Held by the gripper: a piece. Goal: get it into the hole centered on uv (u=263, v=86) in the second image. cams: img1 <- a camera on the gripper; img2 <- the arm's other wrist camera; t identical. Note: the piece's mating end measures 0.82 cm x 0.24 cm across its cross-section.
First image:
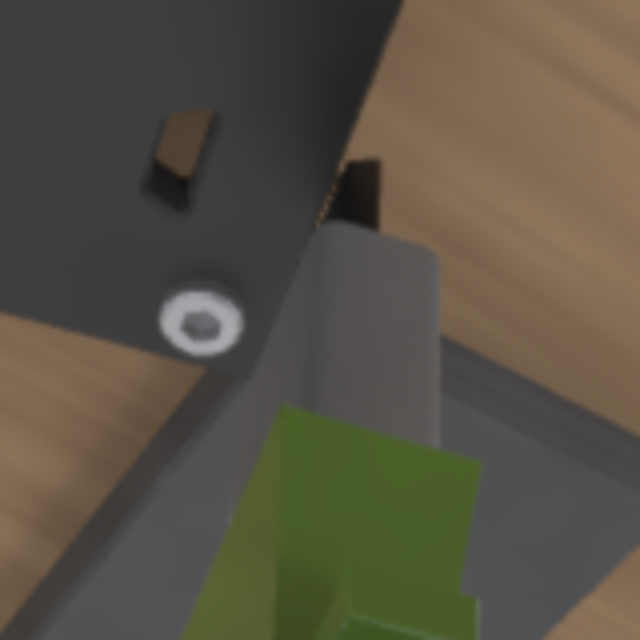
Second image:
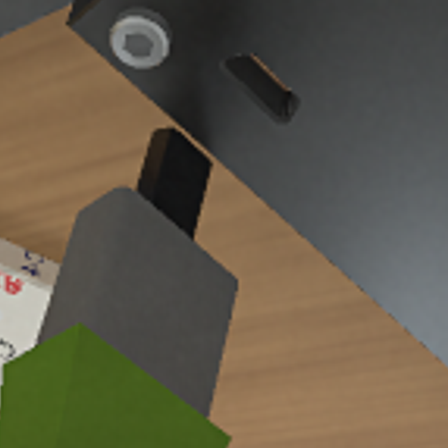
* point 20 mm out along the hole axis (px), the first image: (144, 352)
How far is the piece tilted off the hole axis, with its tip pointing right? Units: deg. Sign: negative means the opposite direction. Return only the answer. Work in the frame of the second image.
0
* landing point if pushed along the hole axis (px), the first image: (347, 197)
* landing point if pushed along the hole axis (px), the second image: (186, 147)
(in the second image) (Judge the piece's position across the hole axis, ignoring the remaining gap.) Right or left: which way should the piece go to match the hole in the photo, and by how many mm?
Right, 6.1 mm
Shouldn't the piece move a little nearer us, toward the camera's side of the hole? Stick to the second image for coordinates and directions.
Yes
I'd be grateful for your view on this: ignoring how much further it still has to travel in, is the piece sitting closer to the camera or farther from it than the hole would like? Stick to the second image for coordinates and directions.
farther
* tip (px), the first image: (347, 198)
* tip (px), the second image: (186, 148)
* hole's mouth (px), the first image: (178, 161)
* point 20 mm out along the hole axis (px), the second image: (227, 236)
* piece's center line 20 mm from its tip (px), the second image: (147, 291)
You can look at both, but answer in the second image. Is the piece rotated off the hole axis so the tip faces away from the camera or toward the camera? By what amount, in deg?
0 degrees
